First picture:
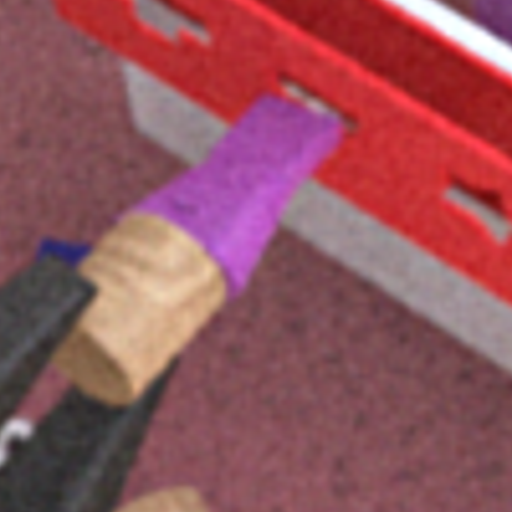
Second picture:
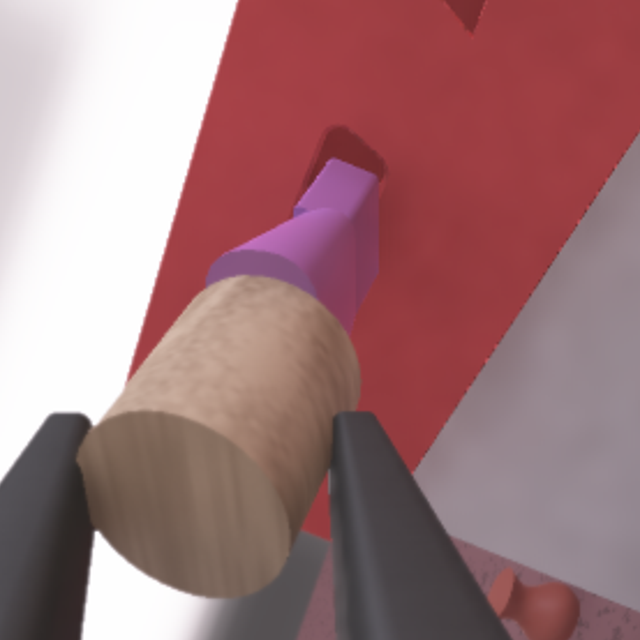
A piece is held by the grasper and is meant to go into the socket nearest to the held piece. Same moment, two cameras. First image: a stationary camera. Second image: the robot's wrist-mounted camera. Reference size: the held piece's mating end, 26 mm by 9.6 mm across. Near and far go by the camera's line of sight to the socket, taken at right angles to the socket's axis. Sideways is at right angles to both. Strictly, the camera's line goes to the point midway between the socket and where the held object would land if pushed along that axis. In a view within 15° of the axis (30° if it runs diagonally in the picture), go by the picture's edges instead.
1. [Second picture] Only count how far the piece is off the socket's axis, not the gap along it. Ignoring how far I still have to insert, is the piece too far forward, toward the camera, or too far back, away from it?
It's too far back.
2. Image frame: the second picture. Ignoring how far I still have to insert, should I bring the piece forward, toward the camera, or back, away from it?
I should bring it forward.
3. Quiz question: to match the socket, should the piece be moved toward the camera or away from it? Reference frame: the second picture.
Toward it
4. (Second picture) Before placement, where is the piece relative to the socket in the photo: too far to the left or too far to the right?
It's too far to the right.
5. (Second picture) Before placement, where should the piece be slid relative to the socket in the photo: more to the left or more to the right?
It should be slid more to the left.
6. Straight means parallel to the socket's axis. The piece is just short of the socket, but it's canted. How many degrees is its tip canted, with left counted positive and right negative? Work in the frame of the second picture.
-7°
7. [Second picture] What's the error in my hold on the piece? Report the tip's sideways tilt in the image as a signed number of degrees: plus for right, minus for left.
7°
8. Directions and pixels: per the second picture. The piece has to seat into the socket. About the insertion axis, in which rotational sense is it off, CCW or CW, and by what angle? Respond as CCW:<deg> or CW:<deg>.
CCW:24
